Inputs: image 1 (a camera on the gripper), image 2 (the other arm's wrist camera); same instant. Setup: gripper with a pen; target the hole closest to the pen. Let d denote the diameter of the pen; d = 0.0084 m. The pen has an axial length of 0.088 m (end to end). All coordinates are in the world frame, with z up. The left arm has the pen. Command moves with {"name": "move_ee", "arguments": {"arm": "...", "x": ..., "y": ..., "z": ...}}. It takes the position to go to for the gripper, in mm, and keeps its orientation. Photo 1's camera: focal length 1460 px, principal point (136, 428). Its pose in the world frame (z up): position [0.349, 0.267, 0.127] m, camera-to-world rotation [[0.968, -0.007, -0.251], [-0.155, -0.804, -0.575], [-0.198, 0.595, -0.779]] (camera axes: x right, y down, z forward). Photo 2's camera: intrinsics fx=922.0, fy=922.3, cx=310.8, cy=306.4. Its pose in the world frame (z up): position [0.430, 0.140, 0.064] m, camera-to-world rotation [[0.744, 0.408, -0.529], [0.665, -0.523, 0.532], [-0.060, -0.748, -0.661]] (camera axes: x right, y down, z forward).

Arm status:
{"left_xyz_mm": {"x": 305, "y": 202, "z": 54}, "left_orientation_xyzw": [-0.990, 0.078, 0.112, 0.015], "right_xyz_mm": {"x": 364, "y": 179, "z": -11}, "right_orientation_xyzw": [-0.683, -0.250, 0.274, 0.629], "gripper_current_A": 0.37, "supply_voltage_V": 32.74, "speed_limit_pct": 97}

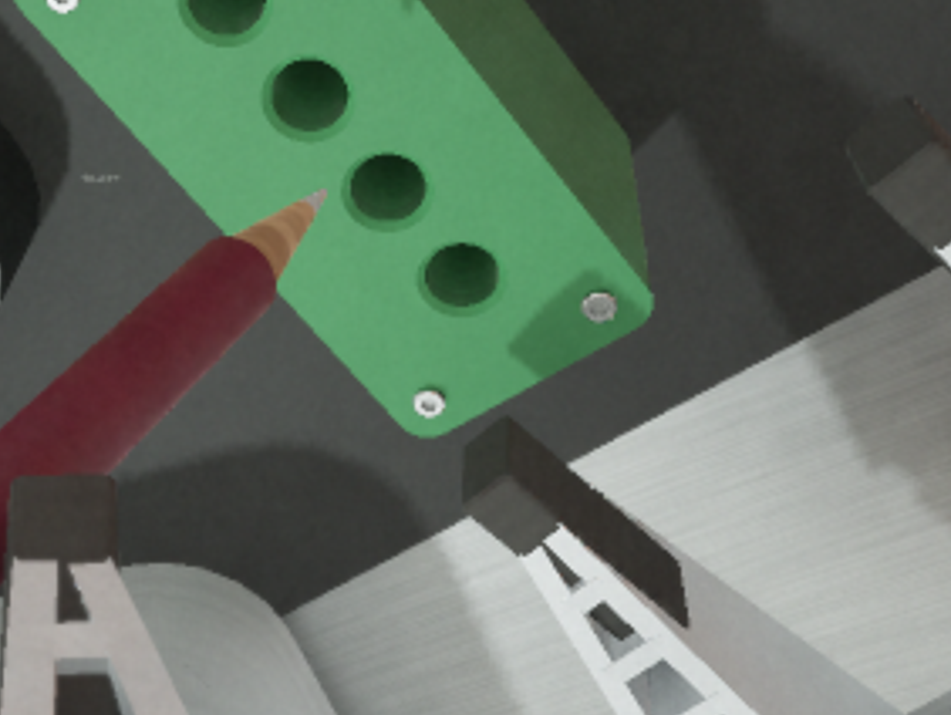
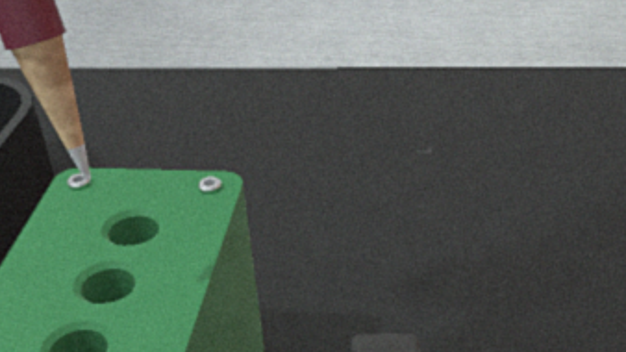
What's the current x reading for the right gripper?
364
